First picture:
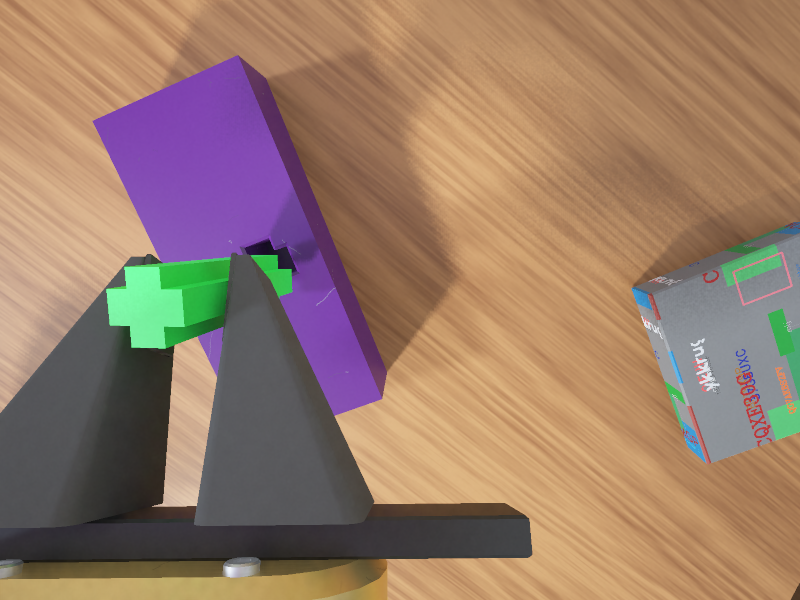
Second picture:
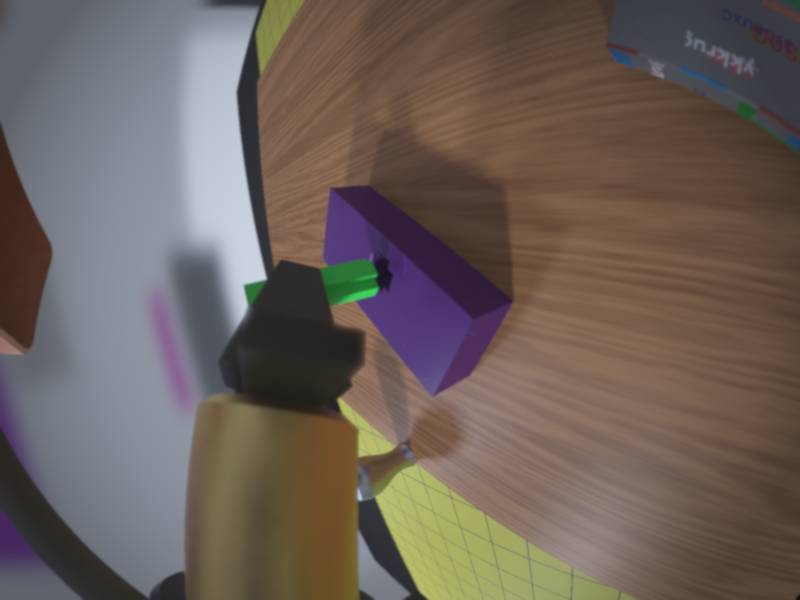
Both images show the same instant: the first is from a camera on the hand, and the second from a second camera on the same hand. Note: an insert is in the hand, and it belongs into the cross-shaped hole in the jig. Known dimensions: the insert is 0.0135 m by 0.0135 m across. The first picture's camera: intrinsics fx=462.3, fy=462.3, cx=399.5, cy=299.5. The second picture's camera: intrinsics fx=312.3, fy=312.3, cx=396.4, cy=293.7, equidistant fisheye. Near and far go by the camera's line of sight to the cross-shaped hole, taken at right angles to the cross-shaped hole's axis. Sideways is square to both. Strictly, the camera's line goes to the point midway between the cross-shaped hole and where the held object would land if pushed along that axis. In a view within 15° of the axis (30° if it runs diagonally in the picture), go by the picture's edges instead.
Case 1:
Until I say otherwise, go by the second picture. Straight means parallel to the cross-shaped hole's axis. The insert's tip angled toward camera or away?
toward
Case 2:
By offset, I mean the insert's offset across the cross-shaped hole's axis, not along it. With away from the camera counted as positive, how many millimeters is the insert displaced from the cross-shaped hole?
-3.0 mm
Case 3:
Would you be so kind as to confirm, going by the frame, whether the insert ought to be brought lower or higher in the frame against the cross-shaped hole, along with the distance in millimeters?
Higher, 1.1 mm
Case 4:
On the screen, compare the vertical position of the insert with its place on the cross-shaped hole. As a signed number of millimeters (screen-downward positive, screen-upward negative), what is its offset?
+1.1 mm
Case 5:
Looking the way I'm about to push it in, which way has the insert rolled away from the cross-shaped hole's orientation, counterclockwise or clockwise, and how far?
Clockwise, 20°.
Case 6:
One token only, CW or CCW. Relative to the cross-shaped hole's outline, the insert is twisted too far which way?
CW
